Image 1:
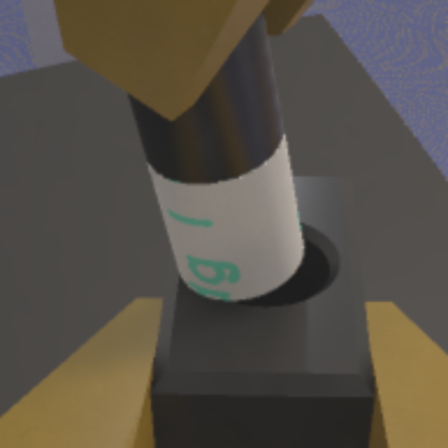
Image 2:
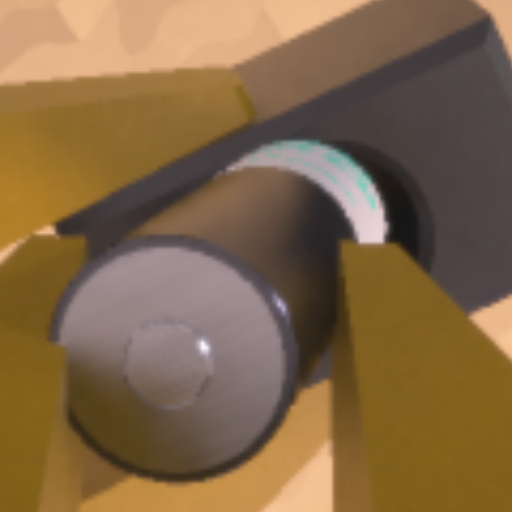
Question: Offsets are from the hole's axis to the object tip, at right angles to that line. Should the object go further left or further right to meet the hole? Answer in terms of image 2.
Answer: right
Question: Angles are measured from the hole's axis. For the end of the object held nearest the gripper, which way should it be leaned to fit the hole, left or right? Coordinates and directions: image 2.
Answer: right
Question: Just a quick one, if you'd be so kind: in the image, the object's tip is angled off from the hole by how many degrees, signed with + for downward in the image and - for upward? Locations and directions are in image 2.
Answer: +5°
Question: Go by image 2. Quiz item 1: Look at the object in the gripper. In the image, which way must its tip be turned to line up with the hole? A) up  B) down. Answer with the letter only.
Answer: A
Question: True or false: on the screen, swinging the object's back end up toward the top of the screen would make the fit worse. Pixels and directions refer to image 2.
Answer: True
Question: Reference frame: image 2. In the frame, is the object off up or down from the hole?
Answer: up
